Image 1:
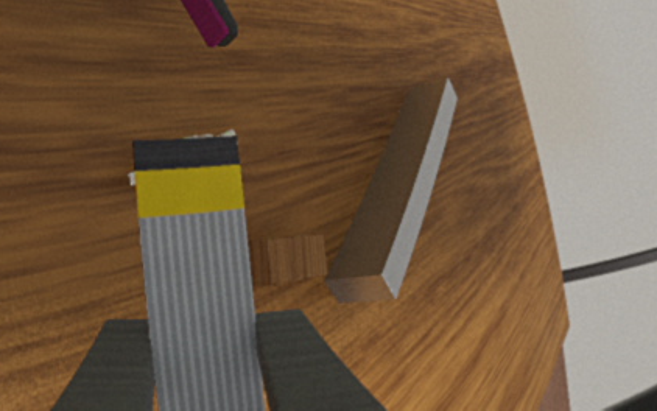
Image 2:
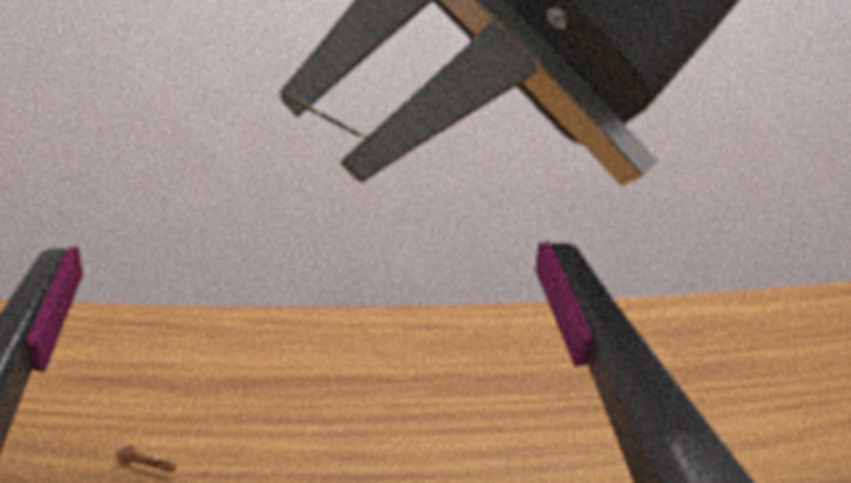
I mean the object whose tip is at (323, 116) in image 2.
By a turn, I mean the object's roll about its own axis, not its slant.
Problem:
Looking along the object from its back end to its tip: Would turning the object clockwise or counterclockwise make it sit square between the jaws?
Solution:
counterclockwise
